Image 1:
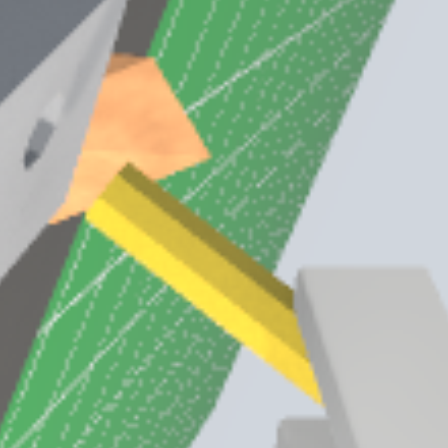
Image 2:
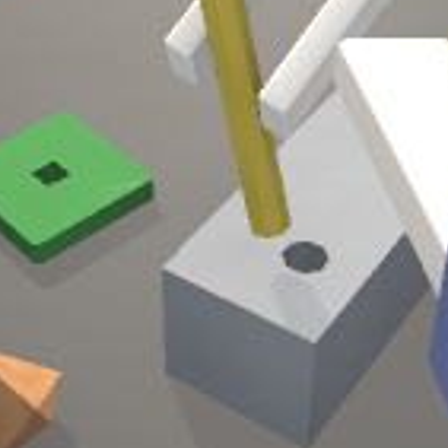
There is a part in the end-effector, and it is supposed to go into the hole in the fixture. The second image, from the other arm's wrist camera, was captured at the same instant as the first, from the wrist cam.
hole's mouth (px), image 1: (43, 130)
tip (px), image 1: (106, 189)
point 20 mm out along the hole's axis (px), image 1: (217, 213)
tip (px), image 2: (270, 226)
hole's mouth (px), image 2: (305, 256)
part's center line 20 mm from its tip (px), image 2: (251, 136)
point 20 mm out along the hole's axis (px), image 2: (310, 178)
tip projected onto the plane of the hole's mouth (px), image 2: (269, 254)
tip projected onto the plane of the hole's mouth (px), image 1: (44, 159)
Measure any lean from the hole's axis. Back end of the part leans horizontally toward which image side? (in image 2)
Left
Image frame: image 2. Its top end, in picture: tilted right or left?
left
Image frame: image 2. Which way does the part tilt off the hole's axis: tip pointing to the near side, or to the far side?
near side
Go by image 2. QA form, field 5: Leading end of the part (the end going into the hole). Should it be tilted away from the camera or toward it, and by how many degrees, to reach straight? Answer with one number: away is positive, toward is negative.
9°
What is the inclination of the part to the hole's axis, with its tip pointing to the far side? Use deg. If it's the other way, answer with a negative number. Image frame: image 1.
-7
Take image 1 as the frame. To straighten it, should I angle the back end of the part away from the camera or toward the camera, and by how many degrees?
Toward the camera, 7 degrees
